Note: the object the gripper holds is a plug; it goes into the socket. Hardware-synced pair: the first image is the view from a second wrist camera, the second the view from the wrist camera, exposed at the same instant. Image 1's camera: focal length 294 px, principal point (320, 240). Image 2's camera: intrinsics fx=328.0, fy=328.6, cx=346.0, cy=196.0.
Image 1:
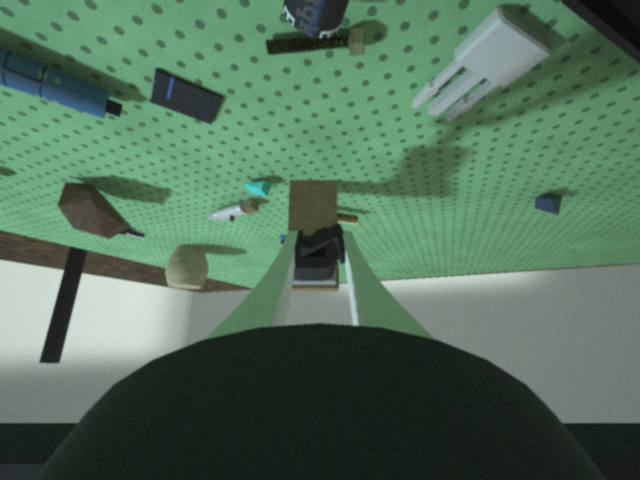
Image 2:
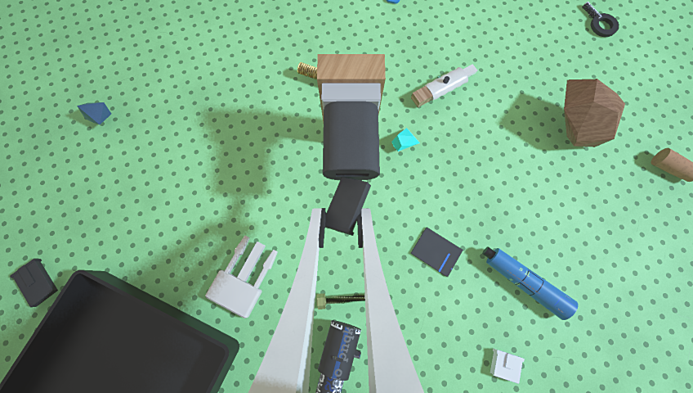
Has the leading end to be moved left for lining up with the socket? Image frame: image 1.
no

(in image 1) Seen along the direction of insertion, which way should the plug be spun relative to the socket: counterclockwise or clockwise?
It should be spun clockwise.

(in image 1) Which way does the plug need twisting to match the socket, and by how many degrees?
Clockwise, 29°

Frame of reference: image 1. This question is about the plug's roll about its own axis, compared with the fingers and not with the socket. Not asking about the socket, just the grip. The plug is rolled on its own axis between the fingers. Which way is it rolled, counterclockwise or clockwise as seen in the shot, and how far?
Counterclockwise, 29°

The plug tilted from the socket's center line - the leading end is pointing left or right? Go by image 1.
left

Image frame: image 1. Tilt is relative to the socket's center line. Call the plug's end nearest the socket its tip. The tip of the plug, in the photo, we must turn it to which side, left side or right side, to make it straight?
right

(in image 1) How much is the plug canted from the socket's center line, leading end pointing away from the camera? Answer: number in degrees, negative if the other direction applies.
4
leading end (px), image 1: (305, 250)
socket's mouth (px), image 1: (309, 252)
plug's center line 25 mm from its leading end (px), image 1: (322, 237)
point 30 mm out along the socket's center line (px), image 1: (307, 235)
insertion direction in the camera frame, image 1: [0.00, 0.30, 0.95]
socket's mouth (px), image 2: (352, 175)
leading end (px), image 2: (356, 181)
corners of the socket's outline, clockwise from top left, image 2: (335, 173), (369, 173), (368, 176), (335, 176)
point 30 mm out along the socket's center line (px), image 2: (352, 227)
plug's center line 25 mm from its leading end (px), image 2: (339, 221)
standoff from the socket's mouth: 3.6 mm
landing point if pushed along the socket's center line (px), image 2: (356, 174)
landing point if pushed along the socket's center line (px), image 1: (305, 252)

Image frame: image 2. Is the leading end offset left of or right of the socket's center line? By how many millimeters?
right, 2.2 mm

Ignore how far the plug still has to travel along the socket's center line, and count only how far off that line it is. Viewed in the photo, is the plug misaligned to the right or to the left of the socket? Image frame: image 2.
Right
